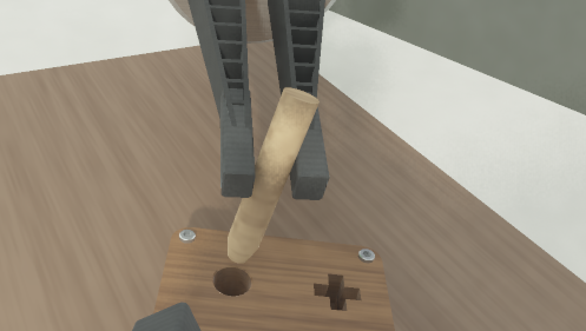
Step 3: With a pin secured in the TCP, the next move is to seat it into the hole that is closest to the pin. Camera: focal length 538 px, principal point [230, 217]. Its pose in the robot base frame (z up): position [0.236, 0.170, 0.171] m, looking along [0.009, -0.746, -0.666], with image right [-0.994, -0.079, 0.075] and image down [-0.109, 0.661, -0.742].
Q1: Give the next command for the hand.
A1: Tilt the pin's top 13 degrees left and 13 degrees to the near side, pivoting on its bottom. Then slide it straight in.

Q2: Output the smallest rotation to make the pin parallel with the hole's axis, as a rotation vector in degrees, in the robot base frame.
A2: [-12, 13, 0]

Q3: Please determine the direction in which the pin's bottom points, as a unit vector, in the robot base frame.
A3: [0.22, 0.21, -0.95]

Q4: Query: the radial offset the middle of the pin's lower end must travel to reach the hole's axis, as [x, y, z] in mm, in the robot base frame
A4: [0.6, 0.3, 0.0]

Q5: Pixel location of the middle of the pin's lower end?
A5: [237, 257]

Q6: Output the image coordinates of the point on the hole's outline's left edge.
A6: [213, 278]

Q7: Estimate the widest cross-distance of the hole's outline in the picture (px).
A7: 38 px

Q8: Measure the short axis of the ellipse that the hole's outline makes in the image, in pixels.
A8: 29 px

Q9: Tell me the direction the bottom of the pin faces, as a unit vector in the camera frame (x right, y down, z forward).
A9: [-0.31, 0.82, 0.48]

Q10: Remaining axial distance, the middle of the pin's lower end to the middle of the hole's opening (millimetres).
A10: 10.5 mm

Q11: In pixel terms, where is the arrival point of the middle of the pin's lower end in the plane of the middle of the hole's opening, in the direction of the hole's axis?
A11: [234, 279]
